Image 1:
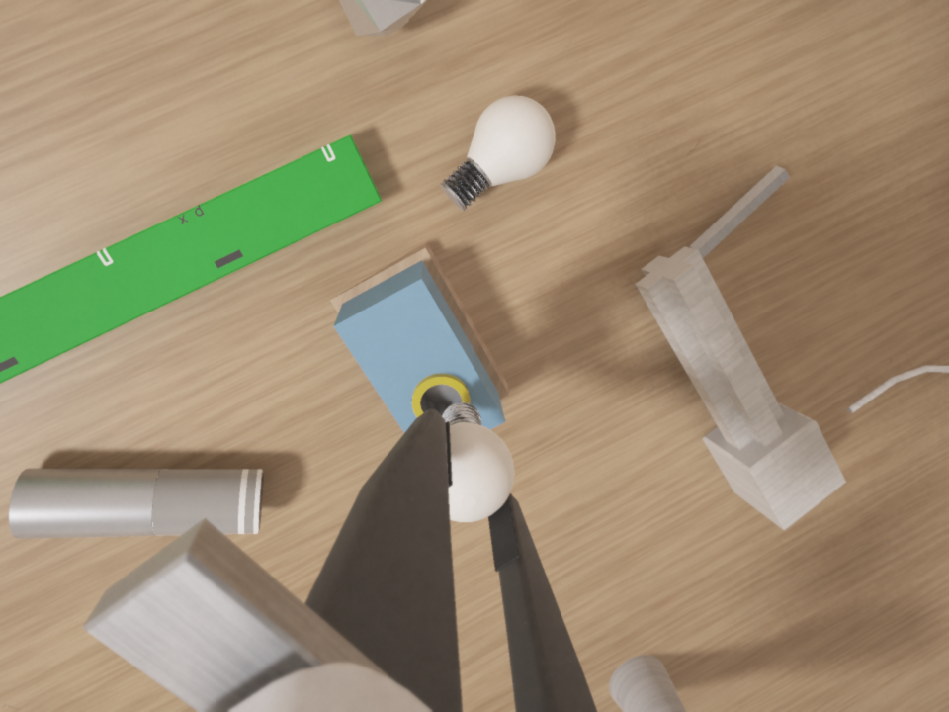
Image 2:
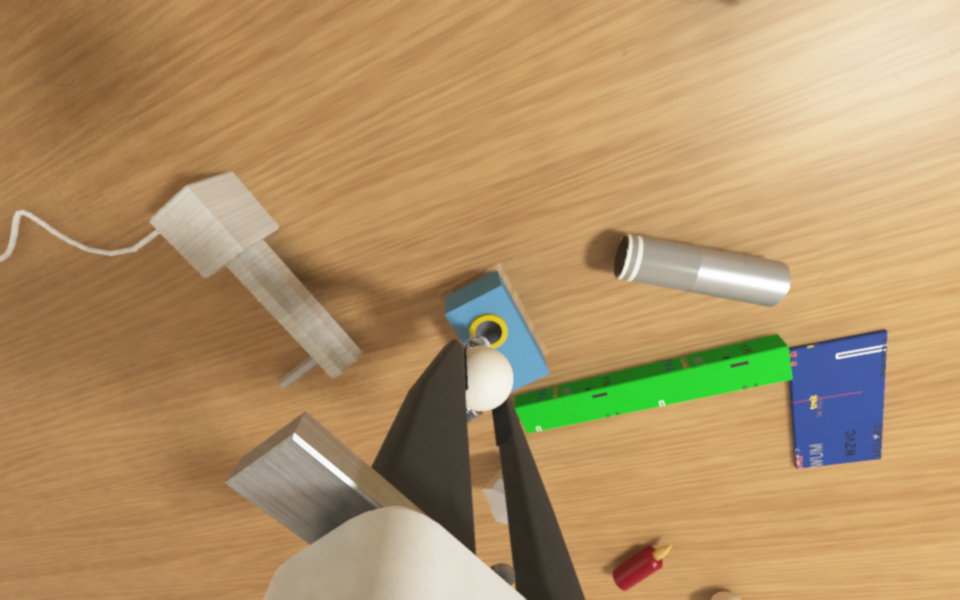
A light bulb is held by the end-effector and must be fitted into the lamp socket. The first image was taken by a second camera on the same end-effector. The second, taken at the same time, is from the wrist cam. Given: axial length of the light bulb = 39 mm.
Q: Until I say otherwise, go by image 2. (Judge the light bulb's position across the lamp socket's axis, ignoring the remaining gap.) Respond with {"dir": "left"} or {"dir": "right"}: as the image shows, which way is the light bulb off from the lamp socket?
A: {"dir": "left"}

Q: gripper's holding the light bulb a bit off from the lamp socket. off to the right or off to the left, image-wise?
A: to the left

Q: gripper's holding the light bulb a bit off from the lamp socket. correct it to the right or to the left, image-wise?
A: to the right

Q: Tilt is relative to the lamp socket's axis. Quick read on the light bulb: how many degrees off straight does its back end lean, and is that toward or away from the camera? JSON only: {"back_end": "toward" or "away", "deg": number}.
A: {"back_end": "toward", "deg": 2}

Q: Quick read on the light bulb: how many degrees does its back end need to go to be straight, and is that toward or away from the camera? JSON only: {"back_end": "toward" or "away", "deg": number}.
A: {"back_end": "away", "deg": 2}

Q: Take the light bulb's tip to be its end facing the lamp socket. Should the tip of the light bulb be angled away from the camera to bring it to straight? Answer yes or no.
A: no
